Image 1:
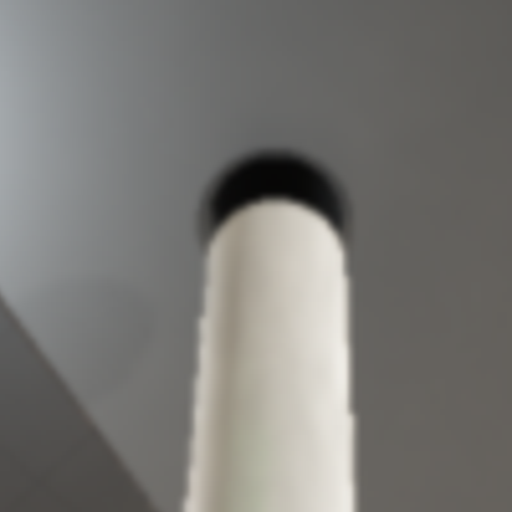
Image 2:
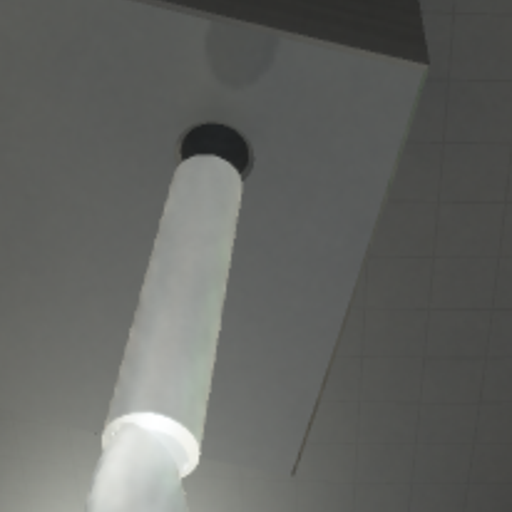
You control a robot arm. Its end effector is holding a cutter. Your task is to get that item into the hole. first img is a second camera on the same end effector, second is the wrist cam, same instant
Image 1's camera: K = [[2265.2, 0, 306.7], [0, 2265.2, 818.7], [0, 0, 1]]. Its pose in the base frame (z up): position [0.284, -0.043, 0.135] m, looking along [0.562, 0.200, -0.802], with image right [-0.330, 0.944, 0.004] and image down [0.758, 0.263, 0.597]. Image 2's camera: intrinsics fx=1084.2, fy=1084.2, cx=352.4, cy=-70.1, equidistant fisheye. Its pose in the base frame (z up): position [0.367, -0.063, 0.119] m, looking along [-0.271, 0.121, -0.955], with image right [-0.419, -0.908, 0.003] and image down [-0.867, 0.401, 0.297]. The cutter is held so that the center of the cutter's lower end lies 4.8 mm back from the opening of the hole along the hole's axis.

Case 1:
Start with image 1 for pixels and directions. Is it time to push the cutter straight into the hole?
Yes. It's lined up and straight, so push it straight in.
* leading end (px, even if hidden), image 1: (276,261)
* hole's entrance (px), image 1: (275,224)
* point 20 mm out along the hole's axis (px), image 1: (271,404)
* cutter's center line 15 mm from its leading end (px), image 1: (272,400)
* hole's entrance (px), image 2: (214,156)
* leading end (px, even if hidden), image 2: (208,181)
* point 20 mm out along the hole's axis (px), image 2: (187,274)
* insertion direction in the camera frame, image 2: [0.00, -0.30, 0.95]
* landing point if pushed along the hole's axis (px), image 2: (213,157)
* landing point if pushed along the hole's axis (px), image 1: (276,223)
